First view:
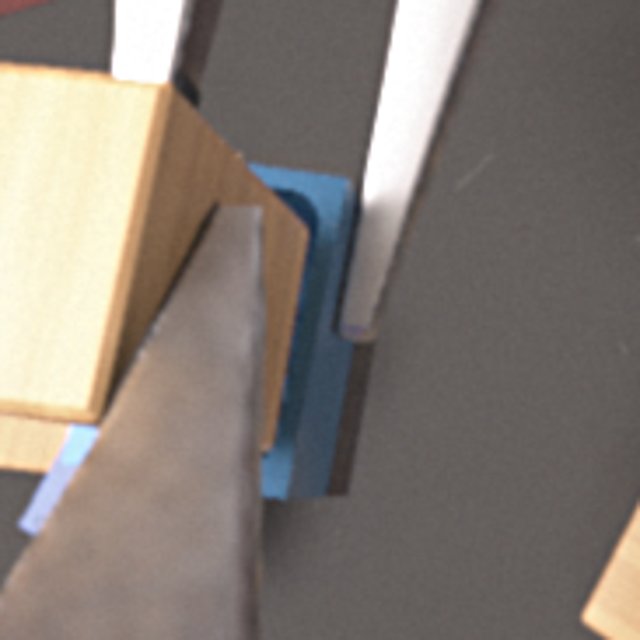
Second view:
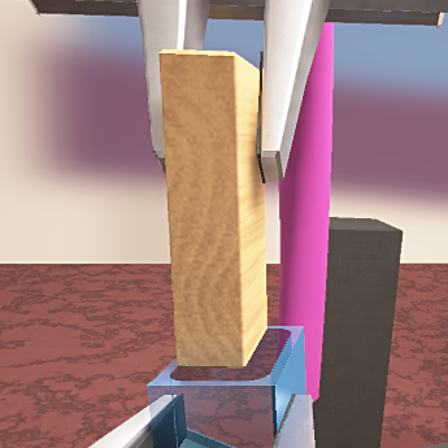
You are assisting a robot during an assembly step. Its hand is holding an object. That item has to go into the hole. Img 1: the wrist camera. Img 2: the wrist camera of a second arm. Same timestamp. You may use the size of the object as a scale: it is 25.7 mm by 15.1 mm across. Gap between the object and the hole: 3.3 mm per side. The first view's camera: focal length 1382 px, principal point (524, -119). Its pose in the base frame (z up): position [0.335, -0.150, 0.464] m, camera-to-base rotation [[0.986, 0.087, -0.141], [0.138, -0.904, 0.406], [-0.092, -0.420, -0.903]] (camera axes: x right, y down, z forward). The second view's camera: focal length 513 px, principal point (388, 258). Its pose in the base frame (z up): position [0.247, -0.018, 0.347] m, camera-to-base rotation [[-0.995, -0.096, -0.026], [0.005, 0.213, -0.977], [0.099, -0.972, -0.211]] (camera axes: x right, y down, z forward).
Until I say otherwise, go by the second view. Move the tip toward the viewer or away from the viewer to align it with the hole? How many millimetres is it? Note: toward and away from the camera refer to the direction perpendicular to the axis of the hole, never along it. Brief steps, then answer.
The second view: tip at (226, 347), hole at (236, 351)
The first view: tip at (230, 329), hole at (210, 315)
Let g be the gap along the axis, d the offset away from the second view's camera, and s the offset to the right in the second view
s ≈ -2.4 mm
In the second view it looks 1.1 mm out along the axis: 0.93 g + 0.36 d = 1.1
In the first view it looks 0.3 mm across the axis (down is positive): 0.79 d + 0.61 s = 0.3
Solving: g = 0.3 mm, d = 2.2 mm
Final answer: Toward, 2.2 mm
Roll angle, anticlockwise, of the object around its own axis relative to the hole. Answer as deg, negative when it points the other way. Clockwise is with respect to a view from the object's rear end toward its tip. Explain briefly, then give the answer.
Across its tip, its midline runs from (198, 347) to (254, 348)
Matched to the hole, that would run from (198, 347) to (253, 348)
So it's rolled about 2° anticlockwise
Final answer: 2
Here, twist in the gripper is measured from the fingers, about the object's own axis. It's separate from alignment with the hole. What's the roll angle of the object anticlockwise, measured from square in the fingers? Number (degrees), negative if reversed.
-5
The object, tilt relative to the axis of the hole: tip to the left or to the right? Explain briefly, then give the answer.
Tip at (226, 347)
50 mm back along its center line: (219, 138)
If it were straight, that would be at (211, 138)
The difference has a component of 7.2 px to the right
At about 4.68 px/mm, that's 7.2 / 4.68 = 1.5 mm
Its rear end leans asin(1.5 / 50) = 2° that way, so its tip points to the left
Final answer: Left
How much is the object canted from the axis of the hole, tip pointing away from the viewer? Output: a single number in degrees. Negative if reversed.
1
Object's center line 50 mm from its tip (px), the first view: (104, 265)
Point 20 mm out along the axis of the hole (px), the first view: (172, 293)
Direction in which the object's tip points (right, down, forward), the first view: [0.03, 0.41, 0.91]
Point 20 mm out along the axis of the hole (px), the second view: (231, 271)
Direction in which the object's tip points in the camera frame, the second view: [-0.03, 0.98, 0.21]
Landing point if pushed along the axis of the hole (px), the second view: (226, 349)
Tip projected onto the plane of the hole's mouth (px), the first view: (231, 329)
